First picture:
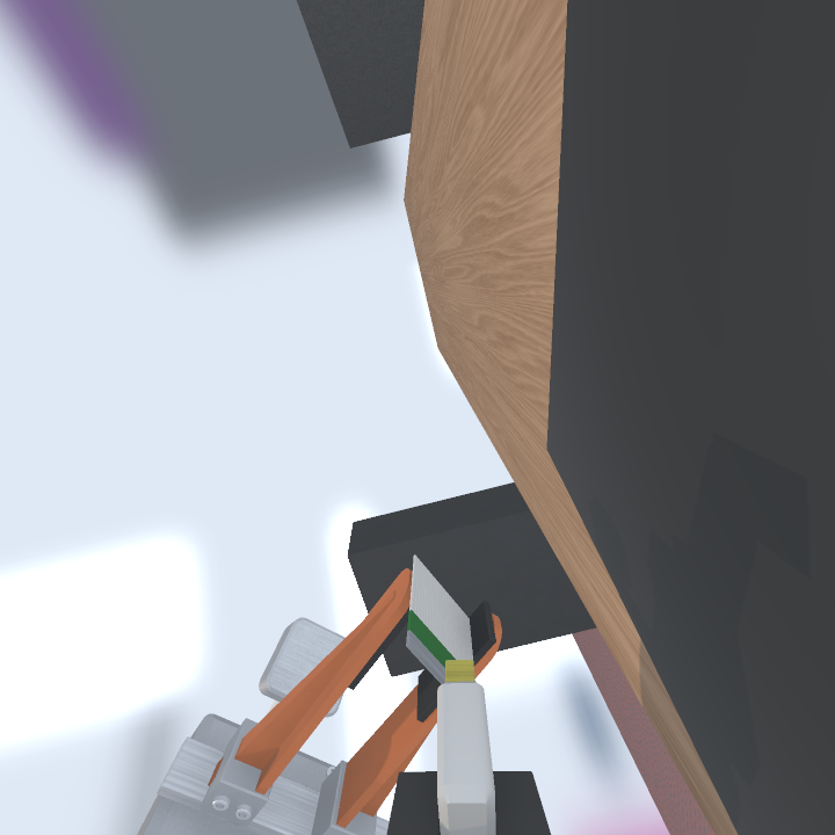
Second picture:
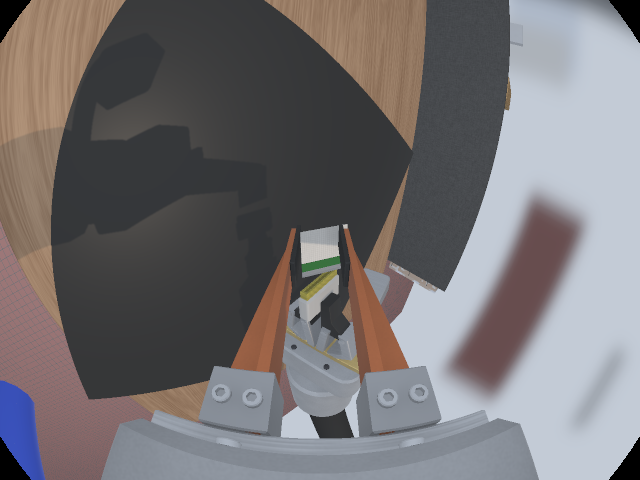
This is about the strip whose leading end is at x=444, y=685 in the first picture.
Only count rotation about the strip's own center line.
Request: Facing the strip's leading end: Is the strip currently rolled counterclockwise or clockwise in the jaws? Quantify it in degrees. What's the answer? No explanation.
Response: clockwise, 22°
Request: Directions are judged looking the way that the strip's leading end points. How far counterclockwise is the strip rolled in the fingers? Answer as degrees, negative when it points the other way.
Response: 22
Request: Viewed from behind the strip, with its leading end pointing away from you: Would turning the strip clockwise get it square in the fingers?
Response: yes
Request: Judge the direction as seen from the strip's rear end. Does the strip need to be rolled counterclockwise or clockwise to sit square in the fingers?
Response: clockwise
